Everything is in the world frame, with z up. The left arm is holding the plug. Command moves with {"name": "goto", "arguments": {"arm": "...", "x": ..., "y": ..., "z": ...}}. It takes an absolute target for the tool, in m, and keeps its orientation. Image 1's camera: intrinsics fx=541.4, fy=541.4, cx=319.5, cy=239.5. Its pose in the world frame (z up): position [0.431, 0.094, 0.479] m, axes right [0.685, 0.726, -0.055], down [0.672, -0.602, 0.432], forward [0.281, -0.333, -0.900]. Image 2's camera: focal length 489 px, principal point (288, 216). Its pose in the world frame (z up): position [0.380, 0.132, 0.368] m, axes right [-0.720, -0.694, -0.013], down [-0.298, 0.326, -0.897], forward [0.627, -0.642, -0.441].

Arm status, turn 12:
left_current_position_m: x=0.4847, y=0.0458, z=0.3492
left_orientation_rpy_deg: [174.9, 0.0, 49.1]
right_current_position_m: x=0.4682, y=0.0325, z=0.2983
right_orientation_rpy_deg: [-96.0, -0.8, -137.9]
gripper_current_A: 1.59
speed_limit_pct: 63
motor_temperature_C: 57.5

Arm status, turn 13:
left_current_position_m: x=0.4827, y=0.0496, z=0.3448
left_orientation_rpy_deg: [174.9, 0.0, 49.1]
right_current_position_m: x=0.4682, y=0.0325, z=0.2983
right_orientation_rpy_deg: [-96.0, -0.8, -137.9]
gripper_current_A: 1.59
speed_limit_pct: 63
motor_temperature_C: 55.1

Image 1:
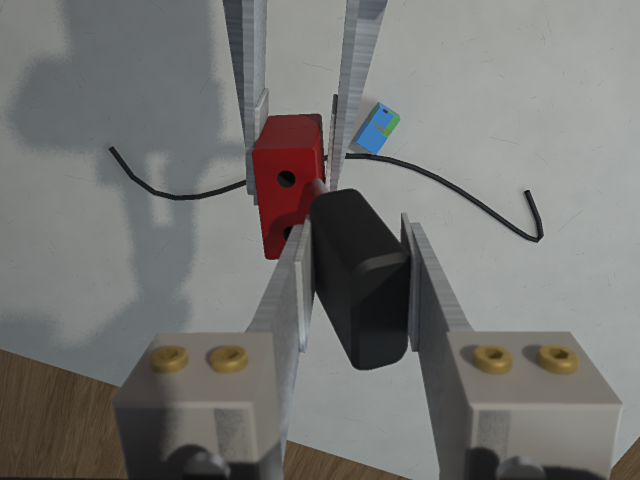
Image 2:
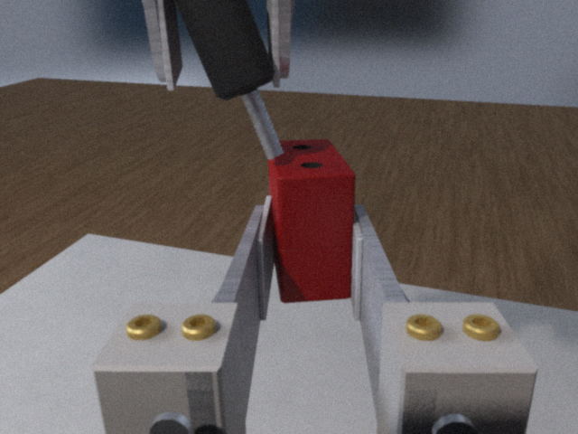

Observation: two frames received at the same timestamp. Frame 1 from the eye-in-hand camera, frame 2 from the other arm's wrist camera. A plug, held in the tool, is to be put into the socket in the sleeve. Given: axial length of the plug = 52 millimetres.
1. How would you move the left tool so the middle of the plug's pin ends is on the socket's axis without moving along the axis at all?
{"name": "goto", "arguments": {"arm": "left", "x": 0.4764, "y": 0.0436, "z": 0.3449}}
